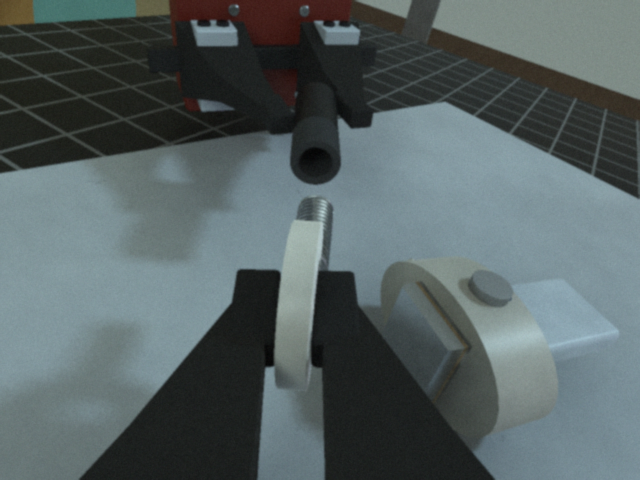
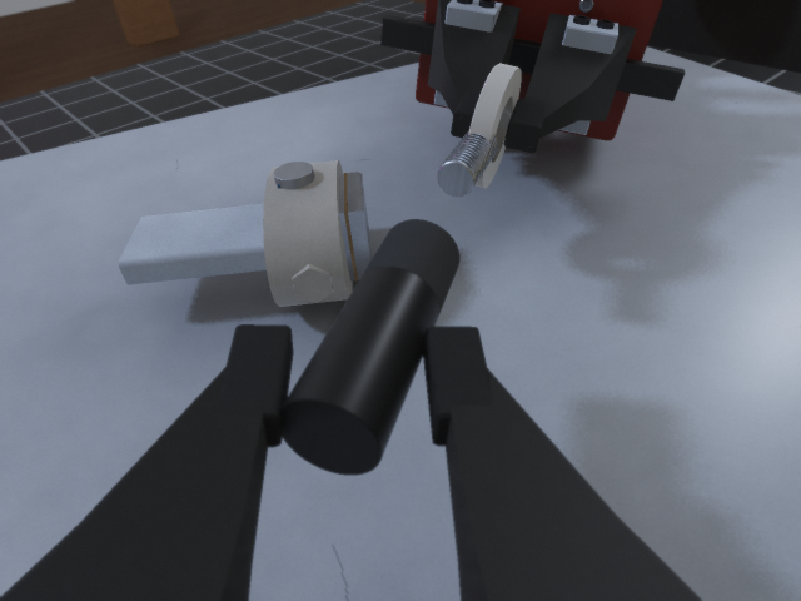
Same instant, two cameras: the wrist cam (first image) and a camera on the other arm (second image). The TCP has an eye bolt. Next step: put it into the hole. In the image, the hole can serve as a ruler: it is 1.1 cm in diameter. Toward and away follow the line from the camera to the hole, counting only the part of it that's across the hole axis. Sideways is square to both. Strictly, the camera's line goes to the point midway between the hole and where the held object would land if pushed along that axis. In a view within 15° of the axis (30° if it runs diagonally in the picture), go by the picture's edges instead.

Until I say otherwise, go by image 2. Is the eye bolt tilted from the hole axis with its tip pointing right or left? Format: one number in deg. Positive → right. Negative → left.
-4.6
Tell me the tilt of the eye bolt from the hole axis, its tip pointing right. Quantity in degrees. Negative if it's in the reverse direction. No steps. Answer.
-4.6
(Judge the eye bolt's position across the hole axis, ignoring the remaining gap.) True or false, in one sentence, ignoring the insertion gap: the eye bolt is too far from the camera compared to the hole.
False, it is not too far from the camera.
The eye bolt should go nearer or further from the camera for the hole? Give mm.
Further, 2.5 mm.
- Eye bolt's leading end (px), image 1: (316, 209)
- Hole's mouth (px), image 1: (315, 163)
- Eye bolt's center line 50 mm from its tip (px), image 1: (292, 359)
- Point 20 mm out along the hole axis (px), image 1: (315, 197)
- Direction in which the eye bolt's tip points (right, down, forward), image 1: [0.08, -0.61, 0.79]
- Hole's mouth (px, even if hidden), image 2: (421, 252)
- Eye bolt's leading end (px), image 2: (454, 179)
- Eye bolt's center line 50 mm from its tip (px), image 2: (504, 110)
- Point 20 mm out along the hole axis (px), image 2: (444, 207)
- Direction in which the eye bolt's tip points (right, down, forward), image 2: [-0.38, 0.58, -0.72]
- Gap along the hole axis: 30.0 mm
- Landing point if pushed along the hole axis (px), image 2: (422, 242)
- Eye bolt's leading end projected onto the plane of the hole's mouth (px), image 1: (316, 156)
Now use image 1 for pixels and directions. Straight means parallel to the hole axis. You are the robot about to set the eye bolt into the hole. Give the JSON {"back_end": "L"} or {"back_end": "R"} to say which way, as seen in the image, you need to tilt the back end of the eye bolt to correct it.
{"back_end": "R"}
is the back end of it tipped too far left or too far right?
left
